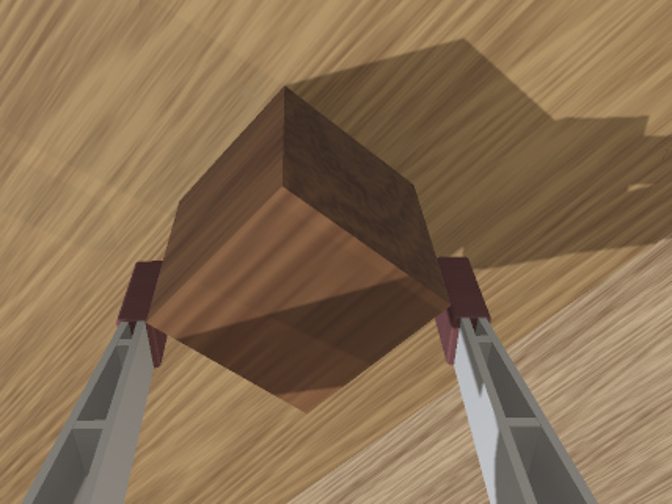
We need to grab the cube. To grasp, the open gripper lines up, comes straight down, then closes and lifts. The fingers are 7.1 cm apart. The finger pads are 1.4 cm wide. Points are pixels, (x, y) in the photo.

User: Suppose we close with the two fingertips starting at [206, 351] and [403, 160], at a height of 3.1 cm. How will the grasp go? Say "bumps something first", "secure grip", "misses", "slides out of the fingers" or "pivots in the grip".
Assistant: secure grip
